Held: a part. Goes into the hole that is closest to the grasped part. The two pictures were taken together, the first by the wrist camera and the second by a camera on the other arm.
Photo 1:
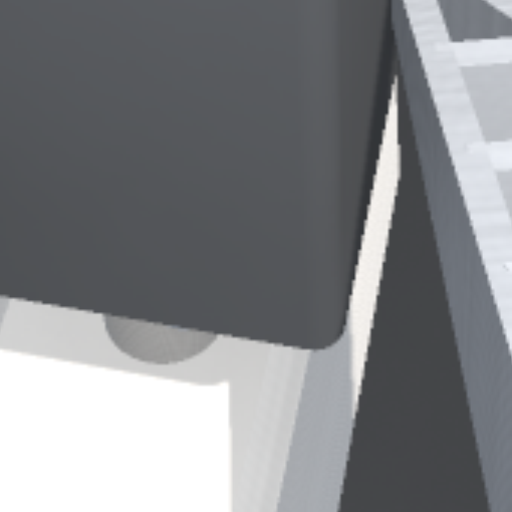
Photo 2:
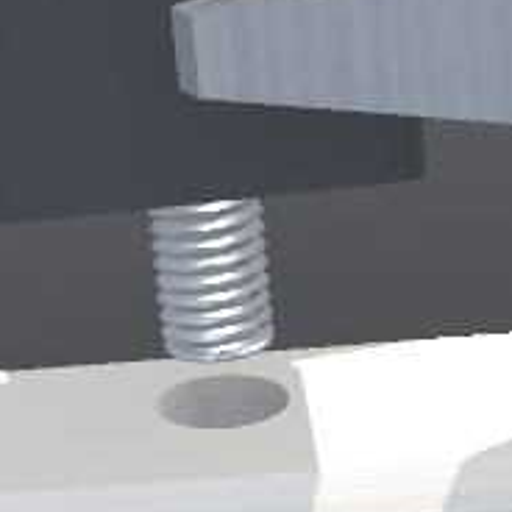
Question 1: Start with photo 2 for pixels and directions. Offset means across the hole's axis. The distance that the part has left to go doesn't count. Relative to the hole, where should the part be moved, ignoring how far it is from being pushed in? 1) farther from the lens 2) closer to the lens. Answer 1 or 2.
2
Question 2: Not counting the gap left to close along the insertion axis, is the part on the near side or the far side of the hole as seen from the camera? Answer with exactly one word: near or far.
far
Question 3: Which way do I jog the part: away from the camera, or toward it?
toward
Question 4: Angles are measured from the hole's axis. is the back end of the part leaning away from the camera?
yes
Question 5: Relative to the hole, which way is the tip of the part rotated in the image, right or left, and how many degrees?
Right, 2 degrees
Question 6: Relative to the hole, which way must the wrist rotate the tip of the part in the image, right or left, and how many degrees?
Left, 2 degrees
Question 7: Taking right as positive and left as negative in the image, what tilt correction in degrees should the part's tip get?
-2°
